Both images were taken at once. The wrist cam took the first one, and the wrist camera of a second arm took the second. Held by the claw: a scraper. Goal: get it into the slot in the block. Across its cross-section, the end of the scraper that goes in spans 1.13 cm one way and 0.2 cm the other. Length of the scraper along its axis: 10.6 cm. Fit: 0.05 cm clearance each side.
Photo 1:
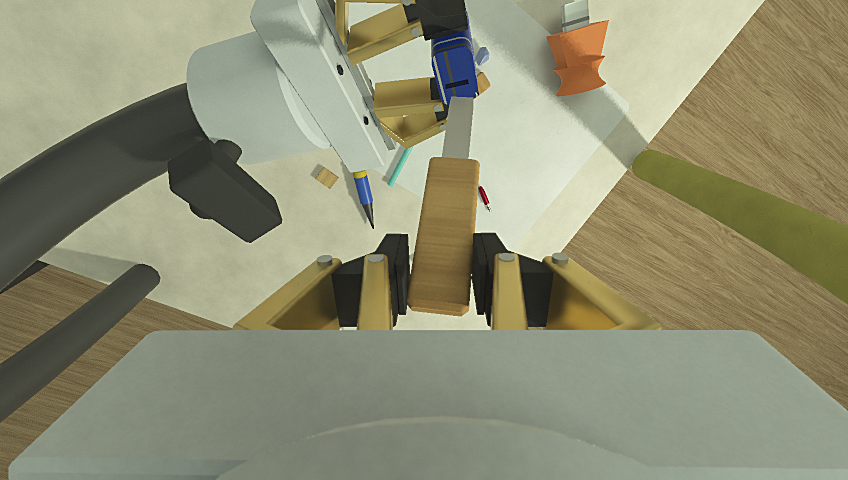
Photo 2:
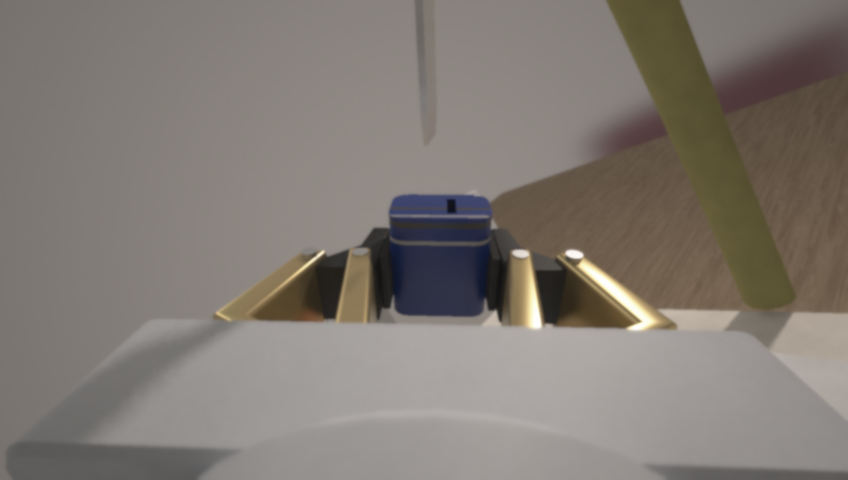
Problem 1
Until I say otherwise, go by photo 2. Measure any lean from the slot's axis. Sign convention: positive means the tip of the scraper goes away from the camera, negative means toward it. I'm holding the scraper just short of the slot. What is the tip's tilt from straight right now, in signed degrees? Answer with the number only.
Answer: 7

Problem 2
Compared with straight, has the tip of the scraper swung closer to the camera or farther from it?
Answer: farther

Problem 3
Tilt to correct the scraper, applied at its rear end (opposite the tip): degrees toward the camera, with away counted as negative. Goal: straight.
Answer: -7°

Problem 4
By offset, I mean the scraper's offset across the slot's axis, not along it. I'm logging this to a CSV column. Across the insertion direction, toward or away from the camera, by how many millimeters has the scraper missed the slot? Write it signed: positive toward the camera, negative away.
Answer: -3.0

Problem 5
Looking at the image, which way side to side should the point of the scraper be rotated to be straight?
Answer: Left

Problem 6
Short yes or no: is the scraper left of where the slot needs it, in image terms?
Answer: Yes

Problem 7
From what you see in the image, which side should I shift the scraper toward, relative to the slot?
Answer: The right

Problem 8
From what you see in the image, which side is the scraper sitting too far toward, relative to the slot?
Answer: The left

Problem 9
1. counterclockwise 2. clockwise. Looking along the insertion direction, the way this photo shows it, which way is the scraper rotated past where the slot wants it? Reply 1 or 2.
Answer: 2

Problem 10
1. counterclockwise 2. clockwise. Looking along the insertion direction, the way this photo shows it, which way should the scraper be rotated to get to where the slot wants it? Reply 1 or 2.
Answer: 1
